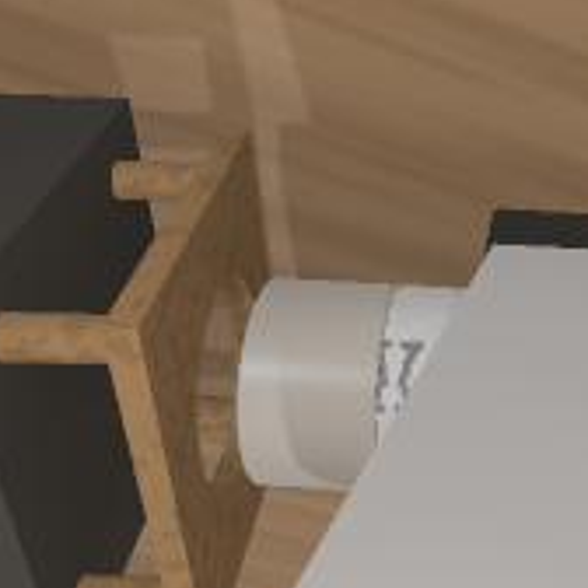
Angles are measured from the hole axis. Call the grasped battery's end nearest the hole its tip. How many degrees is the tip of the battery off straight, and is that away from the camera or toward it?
3°, away from the camera

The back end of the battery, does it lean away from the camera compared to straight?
No

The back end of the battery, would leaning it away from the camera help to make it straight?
Yes

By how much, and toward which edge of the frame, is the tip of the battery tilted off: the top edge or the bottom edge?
2° toward the top edge
